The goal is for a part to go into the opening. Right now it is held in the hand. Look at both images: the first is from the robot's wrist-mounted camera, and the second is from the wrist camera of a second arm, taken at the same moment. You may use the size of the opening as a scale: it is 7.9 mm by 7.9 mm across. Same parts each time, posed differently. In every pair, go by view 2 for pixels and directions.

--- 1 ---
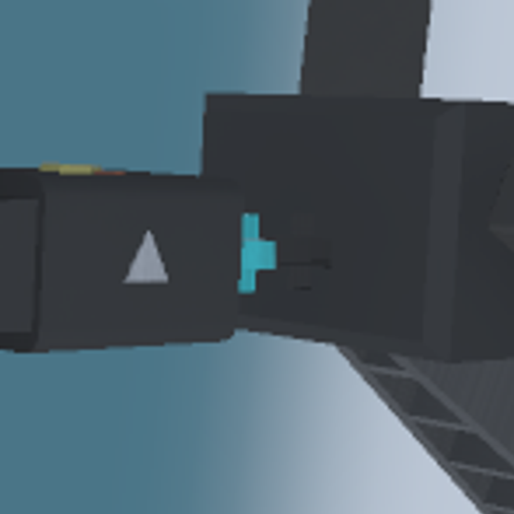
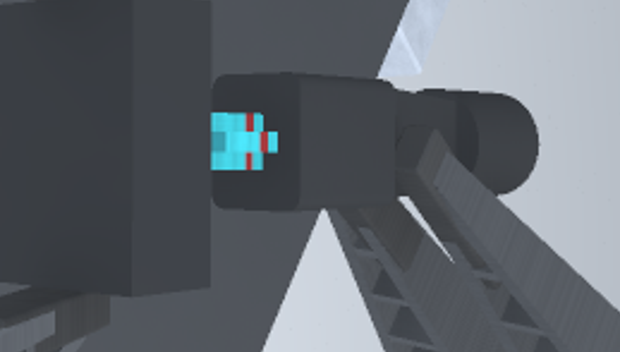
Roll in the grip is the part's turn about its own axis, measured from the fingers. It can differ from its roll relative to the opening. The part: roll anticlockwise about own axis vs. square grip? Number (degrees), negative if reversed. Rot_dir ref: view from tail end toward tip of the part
-6

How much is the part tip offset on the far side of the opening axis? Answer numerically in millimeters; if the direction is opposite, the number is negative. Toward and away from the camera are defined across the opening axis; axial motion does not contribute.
0.0
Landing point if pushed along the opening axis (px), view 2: (163, 141)
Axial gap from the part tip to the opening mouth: 8.1 mm

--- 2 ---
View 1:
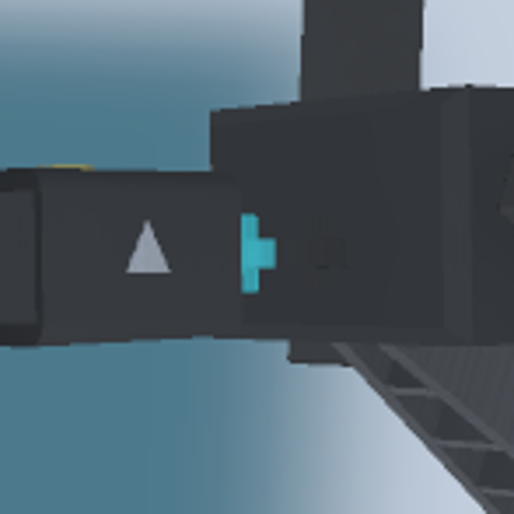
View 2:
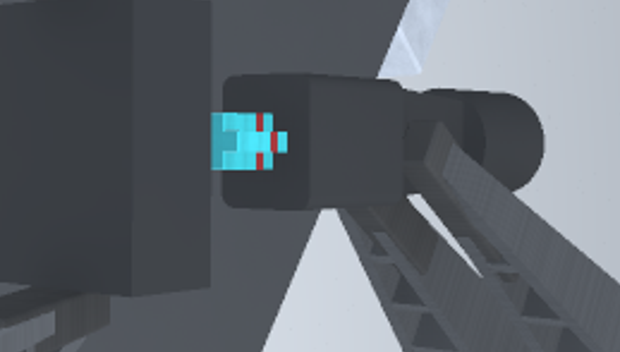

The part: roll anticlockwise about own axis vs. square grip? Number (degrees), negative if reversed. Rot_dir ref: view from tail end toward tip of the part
0

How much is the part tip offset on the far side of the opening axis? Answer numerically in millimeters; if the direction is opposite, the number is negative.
0.0
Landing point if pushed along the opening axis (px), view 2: (163, 140)
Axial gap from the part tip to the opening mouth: 10.4 mm

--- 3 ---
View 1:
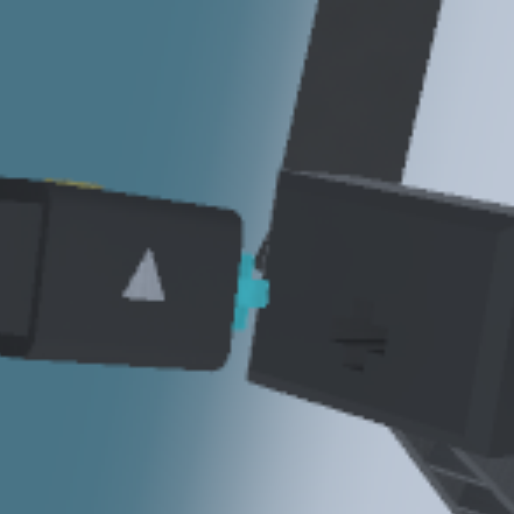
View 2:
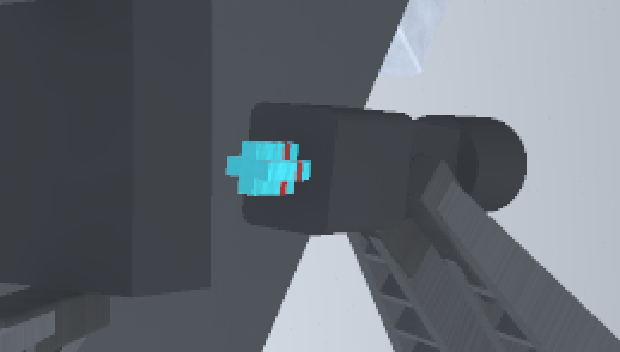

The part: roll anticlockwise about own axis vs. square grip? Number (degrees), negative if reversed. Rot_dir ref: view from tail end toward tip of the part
-5

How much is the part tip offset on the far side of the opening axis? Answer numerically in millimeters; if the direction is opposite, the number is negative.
+5.2
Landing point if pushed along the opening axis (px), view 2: (133, 170)
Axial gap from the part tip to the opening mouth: 24.1 mm

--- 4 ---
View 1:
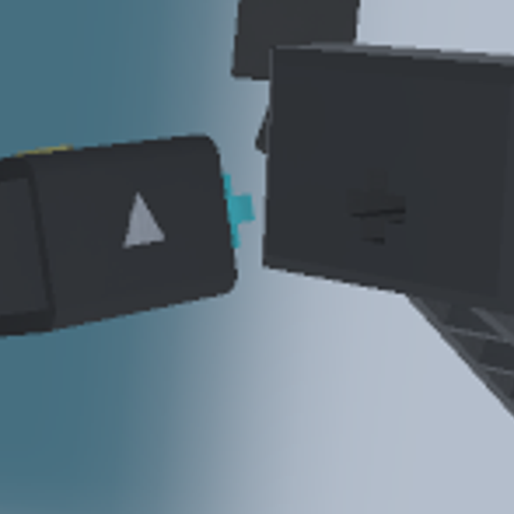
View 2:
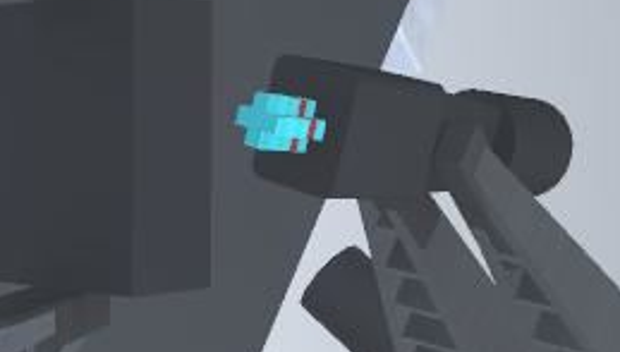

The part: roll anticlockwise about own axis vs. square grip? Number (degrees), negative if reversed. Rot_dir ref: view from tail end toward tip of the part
+5

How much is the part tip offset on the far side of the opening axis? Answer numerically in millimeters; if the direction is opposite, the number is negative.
+0.8
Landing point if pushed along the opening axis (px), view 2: (159, 117)
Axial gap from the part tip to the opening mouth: 20.5 mm

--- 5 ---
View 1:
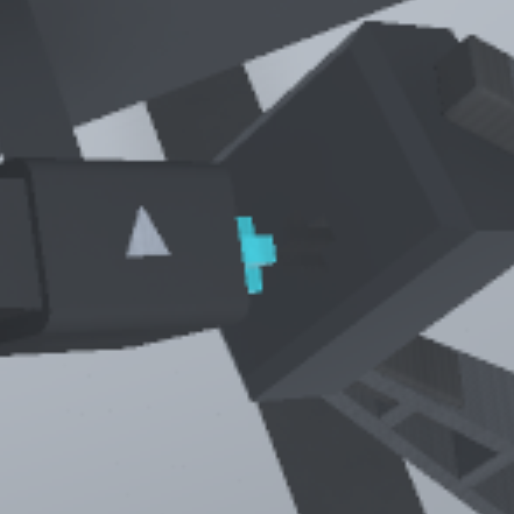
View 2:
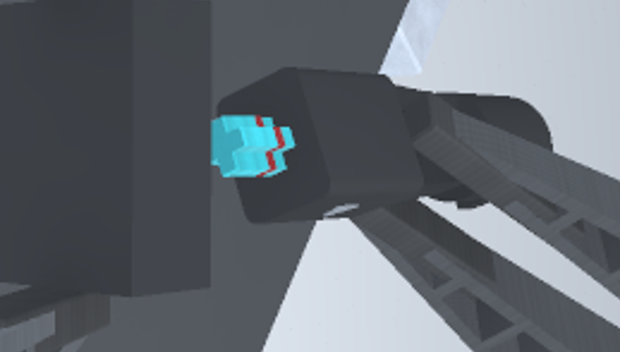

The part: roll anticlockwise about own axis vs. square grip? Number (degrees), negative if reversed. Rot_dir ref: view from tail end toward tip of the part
+10

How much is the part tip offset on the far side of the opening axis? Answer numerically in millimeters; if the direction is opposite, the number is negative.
-1.4
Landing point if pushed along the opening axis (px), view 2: (172, 146)
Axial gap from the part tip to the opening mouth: 9.9 mm
